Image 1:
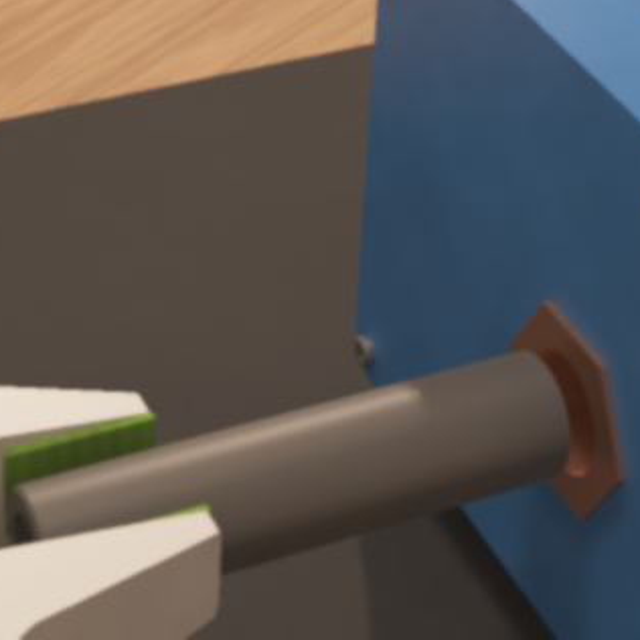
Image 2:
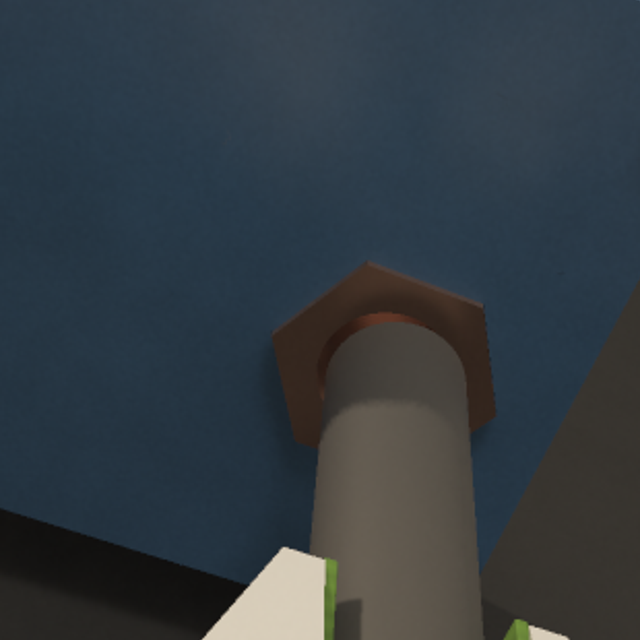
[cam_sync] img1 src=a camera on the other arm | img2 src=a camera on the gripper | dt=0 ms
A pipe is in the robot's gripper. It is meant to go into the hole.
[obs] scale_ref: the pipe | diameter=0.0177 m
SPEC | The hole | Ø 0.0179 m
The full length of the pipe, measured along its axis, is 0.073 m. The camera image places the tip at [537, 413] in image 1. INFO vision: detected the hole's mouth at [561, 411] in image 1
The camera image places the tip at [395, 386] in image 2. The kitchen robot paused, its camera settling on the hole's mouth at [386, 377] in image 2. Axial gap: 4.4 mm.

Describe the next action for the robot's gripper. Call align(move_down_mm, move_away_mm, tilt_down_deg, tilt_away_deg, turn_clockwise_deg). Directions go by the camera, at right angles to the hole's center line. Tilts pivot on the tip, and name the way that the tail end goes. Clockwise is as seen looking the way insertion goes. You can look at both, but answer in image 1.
align(0.5, 1.5, 0, 0, 0)
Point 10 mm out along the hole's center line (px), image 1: [498, 429]
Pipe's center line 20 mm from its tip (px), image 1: [408, 450]
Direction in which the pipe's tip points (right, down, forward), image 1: [0.90, -0.15, 0.41]
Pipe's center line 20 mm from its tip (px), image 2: [394, 472]
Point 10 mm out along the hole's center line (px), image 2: [385, 416]
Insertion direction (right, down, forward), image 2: [0.00, -0.63, 0.78]
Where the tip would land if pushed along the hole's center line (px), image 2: [395, 369]
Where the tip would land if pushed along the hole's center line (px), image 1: [565, 406]
